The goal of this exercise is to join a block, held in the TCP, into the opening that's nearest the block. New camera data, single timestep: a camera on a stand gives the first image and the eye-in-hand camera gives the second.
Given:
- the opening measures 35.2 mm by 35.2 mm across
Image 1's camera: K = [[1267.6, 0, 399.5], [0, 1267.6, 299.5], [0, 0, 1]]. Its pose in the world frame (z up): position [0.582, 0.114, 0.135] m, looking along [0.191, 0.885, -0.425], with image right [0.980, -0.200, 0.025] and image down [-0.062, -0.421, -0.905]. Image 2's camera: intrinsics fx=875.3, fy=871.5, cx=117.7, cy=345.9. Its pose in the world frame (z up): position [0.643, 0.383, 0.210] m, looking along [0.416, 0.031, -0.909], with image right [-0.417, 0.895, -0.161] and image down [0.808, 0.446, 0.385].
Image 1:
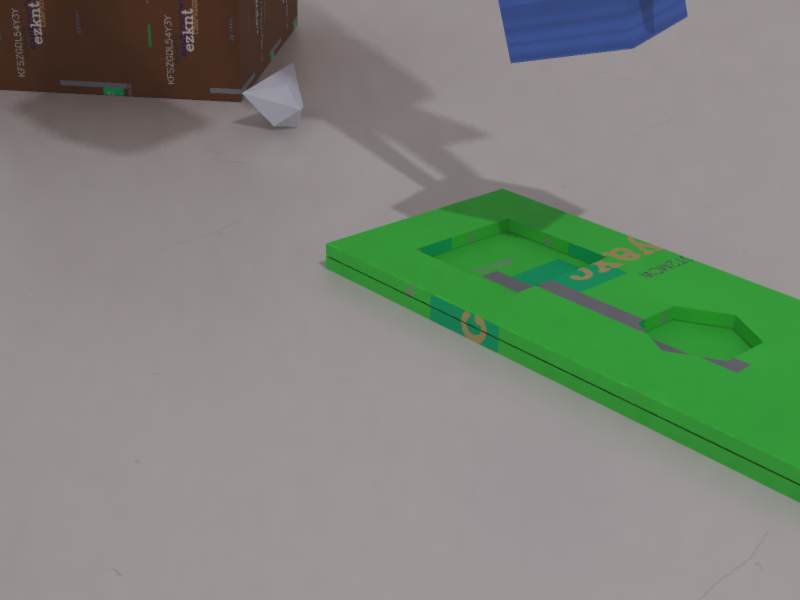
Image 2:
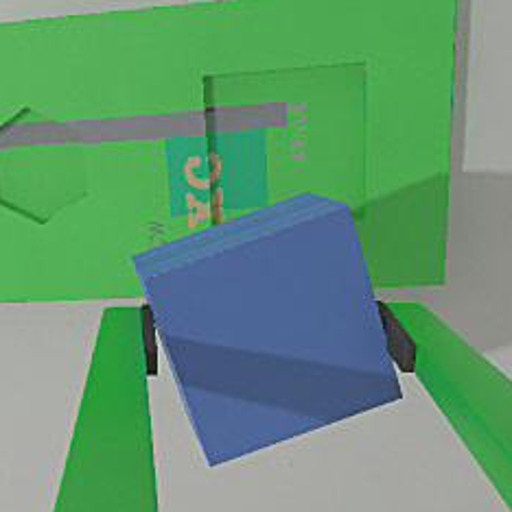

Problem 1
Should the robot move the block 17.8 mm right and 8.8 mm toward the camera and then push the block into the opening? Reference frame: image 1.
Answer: No. That move goes the wrong way. Swing the block's back end 15 deg right and 4 deg toward the camera, pivoting on its leading end. Turn it 14 deg clockwise, as seen from its back end. Move the block 17.8 mm left and 8.8 mm toward the camera. Then guide it straight in.
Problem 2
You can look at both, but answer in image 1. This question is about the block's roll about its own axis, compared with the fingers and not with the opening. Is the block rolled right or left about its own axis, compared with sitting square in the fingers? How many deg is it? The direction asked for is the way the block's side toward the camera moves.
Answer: Right, 19 deg
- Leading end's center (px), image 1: (600, 39)
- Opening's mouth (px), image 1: (511, 253)
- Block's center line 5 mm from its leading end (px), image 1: (596, 19)
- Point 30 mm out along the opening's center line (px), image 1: (519, 142)
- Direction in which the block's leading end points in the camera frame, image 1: [0.22, 0.92, 0.32]
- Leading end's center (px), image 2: (246, 309)
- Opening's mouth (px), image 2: (285, 149)
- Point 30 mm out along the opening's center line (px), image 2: (287, 177)
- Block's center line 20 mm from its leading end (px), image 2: (274, 337)
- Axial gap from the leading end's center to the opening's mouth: 54.7 mm
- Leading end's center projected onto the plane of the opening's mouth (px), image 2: (252, 229)
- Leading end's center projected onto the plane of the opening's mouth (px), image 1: (580, 245)
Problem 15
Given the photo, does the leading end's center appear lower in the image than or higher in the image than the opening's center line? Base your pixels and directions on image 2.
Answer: Lower
